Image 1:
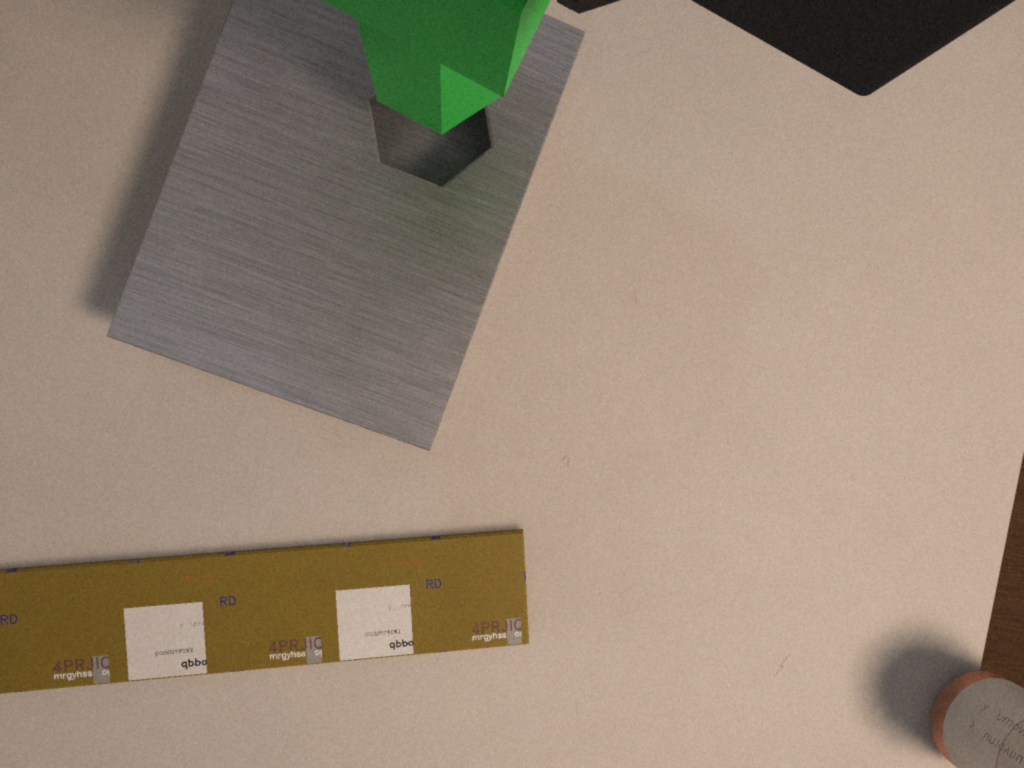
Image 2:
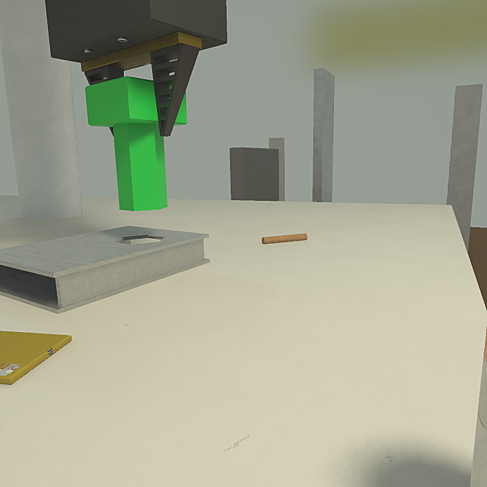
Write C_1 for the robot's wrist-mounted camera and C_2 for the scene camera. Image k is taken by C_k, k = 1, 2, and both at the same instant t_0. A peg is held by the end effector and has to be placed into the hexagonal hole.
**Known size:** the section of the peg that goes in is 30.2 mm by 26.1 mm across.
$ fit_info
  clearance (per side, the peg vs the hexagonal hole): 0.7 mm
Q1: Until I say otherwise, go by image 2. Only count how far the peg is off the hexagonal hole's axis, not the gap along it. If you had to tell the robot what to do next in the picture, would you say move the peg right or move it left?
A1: I'd say move it left.
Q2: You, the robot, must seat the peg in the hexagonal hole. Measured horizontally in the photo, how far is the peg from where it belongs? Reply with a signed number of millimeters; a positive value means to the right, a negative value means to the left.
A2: +3.9 mm
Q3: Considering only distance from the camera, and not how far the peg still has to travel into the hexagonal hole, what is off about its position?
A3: It is too far from the camera
